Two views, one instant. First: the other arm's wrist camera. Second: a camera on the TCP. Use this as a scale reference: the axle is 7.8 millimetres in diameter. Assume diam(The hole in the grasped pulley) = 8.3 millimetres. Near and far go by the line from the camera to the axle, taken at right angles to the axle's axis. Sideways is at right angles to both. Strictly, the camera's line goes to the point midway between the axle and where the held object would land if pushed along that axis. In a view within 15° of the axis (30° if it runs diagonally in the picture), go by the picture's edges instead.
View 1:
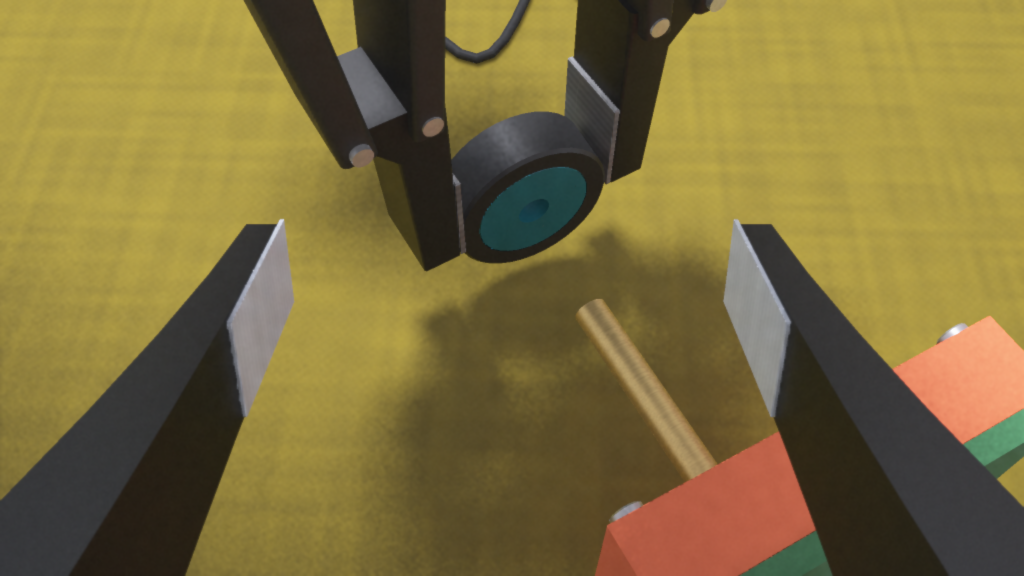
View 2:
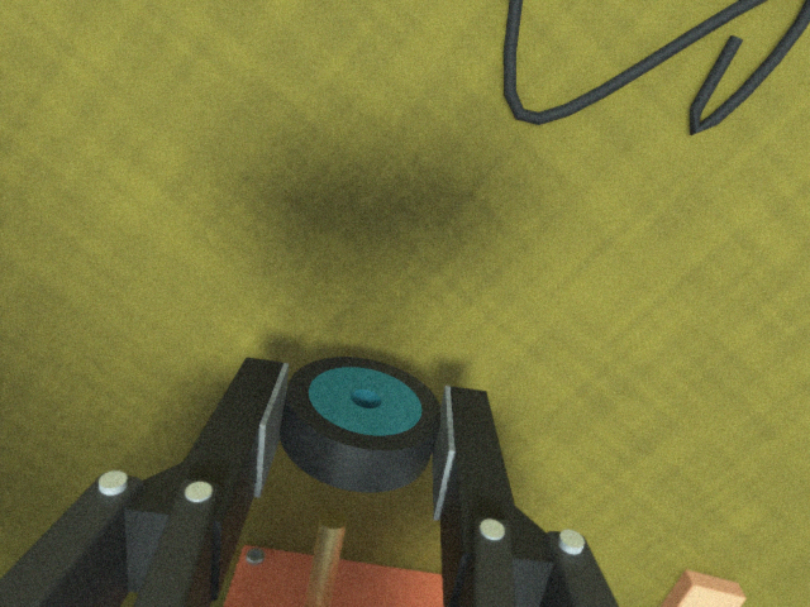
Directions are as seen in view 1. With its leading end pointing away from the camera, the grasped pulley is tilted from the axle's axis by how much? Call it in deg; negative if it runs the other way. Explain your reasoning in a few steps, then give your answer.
Leading end at (534, 210)
10 mm back along its center line: (516, 182)
If it were straight, that would be at (514, 183)
The difference has a component of 0.4 px further from the camera
At about 2.18 px/mm, that's 0.4 / 2.18 = 0.2 mm
Its back end leans asin(0.2 / 10) = 1° that way, so its leading end points nearer to the camera
Final answer: -1
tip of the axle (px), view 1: (589, 309)
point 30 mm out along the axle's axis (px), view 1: (527, 218)
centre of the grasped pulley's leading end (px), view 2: (355, 440)
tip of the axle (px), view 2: (333, 519)
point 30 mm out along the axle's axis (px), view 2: (349, 436)
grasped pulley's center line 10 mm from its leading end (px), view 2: (363, 409)
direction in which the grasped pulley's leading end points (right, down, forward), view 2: [-0.23, 0.89, 0.40]
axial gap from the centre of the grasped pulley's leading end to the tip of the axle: 30.2 mm
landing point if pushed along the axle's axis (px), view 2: (339, 524)
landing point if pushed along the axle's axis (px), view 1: (597, 302)
